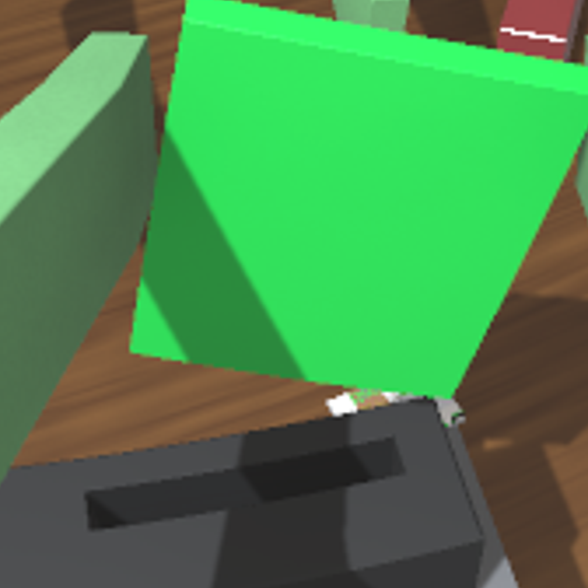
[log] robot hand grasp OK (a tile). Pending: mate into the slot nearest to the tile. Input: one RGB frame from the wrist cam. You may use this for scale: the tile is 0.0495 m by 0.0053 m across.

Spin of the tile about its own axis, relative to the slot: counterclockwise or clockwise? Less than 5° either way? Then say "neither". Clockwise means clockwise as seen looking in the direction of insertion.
Clockwise

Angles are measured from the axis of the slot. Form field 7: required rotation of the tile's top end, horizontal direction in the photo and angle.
Left, 13°

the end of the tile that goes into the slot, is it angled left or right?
left

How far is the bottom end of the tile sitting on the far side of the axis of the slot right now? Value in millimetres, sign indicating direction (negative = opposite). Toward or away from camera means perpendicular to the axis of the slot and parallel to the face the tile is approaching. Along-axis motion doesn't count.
8
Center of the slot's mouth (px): (244, 485)
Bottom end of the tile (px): (292, 365)
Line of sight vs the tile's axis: 36°
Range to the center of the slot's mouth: 19.2 cm
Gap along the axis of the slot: 21 mm
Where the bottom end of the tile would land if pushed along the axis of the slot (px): (299, 435)
